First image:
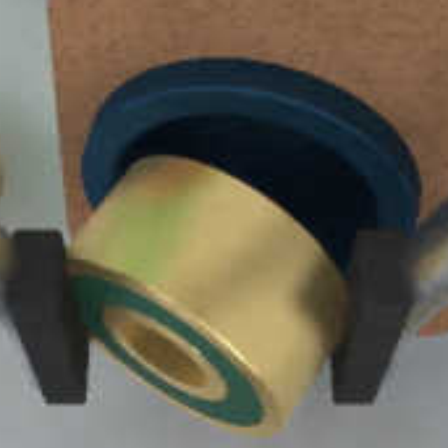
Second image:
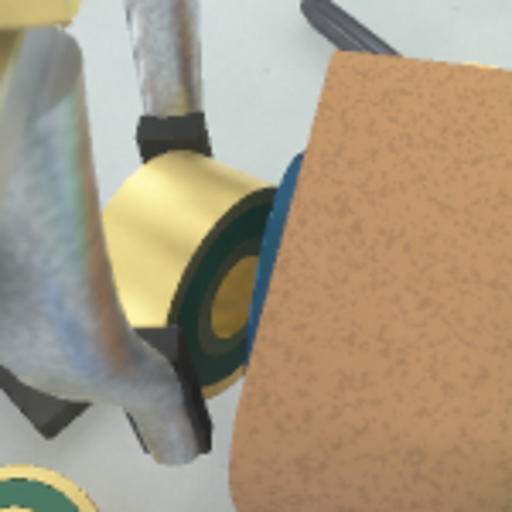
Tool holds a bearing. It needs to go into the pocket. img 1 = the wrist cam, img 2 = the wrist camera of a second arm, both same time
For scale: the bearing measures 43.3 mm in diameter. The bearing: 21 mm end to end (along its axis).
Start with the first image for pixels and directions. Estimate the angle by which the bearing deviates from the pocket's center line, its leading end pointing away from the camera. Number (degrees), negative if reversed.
-6
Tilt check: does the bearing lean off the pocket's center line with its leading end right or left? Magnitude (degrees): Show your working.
Leading end at [235, 255]
20 mm back along its center line: [165, 351]
If it were straight, that would be at [209, 363]
The difference has a component of 45.7 px left
At about 6.49 px/mm, that's 45.7 / 6.49 = 7.0 mm
Its tail end leans asin(7.0 / 20) = 20° that way, so its leading end points right
So: Right, 20 deg
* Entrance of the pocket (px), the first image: [244, 212]
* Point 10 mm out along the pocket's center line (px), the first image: [232, 262]
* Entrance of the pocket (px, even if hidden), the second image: [284, 303]
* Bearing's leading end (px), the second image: [238, 297]
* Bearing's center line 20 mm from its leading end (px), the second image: [156, 256]
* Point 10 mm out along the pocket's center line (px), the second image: [231, 295]
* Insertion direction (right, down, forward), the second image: [0.97, 0.14, -0.20]
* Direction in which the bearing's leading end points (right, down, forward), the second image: [0.81, 0.36, -0.46]
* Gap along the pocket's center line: 8.6 mm
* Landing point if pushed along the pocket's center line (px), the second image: [283, 304]
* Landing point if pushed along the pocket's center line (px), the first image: [245, 212]
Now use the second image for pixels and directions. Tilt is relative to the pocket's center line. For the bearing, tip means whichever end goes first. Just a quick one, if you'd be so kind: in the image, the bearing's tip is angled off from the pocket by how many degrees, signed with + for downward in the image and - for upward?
+15°
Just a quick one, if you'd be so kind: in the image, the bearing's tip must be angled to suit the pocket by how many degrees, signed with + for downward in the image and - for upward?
-15°
